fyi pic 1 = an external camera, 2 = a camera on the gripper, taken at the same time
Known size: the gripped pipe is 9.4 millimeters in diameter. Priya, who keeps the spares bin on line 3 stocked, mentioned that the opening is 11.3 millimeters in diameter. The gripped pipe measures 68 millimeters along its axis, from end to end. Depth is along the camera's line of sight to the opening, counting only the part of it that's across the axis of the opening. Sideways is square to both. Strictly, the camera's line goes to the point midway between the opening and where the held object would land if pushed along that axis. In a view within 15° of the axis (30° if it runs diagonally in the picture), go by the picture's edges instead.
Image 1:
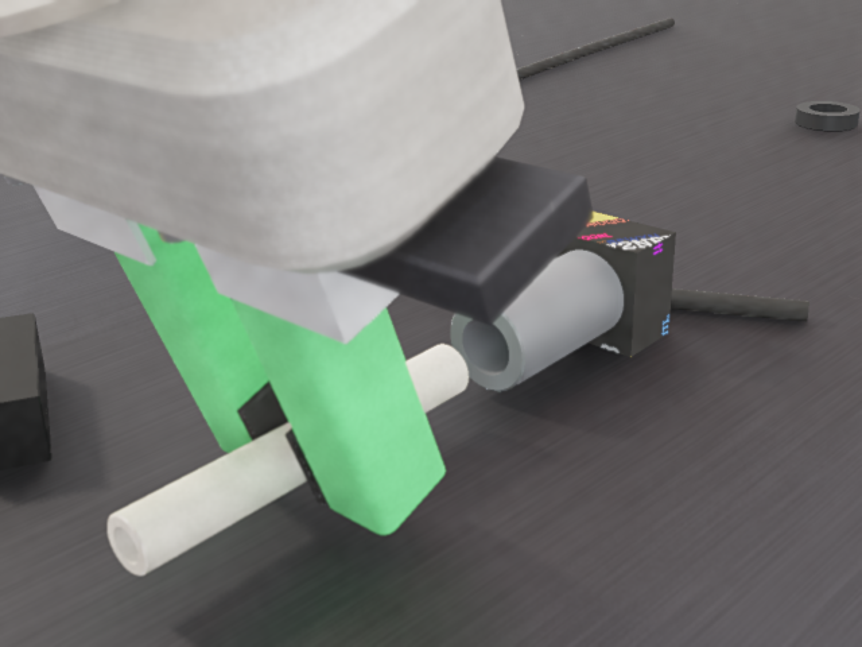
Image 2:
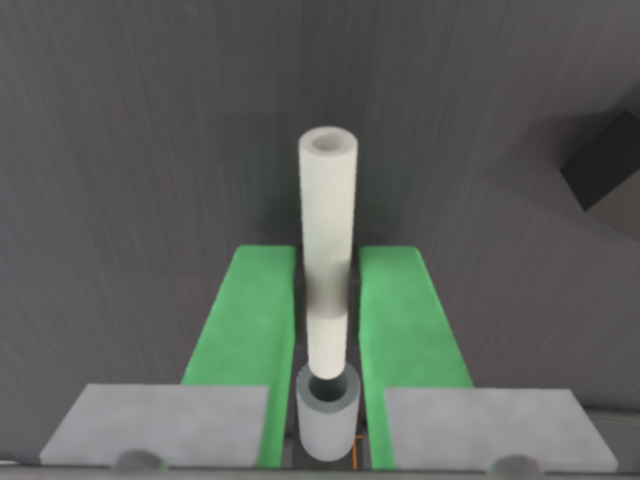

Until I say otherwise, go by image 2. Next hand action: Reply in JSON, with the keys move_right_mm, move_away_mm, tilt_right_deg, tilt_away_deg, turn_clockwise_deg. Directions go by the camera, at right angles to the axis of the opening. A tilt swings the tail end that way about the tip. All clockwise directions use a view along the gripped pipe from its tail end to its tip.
{"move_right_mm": 0.4, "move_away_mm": 0.0, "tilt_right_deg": 0, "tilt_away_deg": 0, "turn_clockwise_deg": 0}
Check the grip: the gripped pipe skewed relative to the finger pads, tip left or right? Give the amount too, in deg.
0°
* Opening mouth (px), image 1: x=485, y=347
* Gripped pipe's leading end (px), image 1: x=448, y=369
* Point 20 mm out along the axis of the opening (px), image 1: x=412, y=386
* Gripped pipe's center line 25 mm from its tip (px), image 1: x=348, y=423
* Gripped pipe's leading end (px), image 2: x=326, y=362
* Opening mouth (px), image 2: x=328, y=383
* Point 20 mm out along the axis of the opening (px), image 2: x=328, y=343
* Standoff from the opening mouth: 11 mm
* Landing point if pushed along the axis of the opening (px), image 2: x=326, y=383
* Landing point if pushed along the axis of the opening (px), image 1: x=487, y=347
